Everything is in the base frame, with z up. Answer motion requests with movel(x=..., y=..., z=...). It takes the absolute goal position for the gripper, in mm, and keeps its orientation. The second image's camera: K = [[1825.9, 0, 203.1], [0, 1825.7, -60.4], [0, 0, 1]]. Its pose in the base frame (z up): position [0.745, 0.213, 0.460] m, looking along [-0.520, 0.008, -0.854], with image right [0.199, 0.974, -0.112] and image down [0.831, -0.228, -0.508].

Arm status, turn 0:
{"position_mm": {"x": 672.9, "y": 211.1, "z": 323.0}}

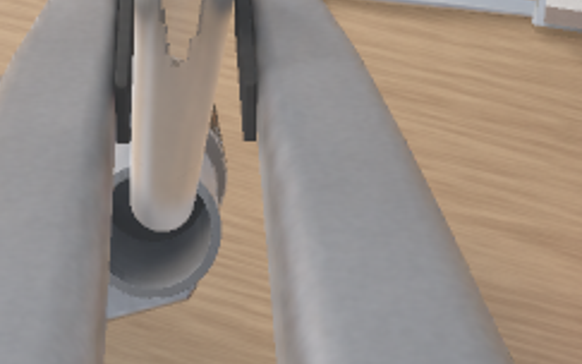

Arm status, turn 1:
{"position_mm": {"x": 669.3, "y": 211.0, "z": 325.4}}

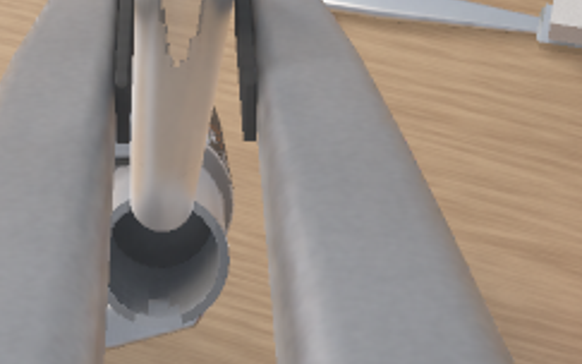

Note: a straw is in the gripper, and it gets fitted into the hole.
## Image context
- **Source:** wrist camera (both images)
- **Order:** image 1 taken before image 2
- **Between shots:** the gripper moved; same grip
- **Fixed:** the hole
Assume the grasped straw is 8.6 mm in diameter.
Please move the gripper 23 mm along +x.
movel(x=692.3, y=211.0, z=325.4)
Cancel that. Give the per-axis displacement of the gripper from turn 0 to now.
{"x": -3.6, "y": -0.1, "z": 2.4}
